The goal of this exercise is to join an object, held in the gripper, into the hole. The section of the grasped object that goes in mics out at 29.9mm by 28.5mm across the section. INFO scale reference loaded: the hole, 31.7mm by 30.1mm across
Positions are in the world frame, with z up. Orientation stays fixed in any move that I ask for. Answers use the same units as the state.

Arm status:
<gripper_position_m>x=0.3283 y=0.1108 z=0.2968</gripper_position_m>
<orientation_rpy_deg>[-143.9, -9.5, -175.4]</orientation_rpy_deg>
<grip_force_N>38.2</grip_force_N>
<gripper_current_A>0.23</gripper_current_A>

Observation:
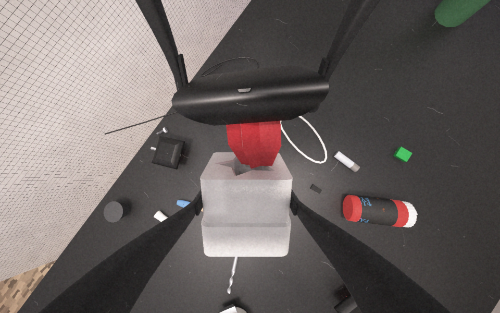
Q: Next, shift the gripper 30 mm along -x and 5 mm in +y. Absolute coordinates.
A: x=0.2983 y=0.1158 z=0.2968
